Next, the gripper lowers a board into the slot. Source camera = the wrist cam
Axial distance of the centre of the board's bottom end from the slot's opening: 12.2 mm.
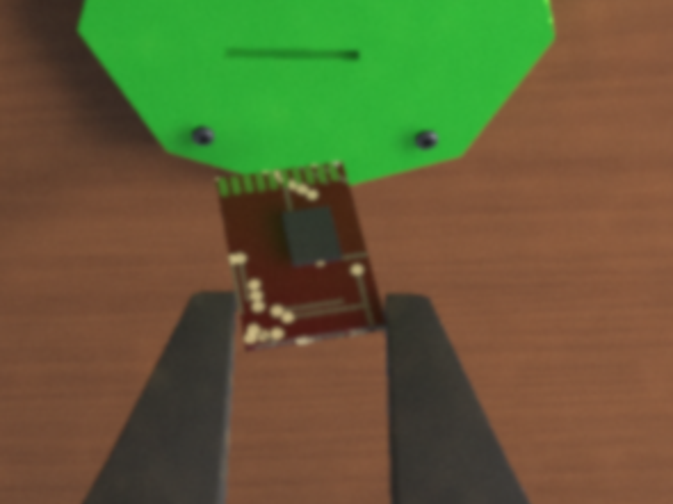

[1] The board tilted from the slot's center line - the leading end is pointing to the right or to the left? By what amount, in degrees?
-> left, 11°
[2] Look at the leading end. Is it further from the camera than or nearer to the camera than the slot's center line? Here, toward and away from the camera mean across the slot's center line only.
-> further
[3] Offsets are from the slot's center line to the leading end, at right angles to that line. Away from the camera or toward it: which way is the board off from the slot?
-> away
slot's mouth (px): x=291, y=54
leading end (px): x=279, y=172
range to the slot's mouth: 16.2 cm
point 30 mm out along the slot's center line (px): x=286, y=199
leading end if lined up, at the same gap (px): x=289, y=109
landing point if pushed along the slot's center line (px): x=281, y=118
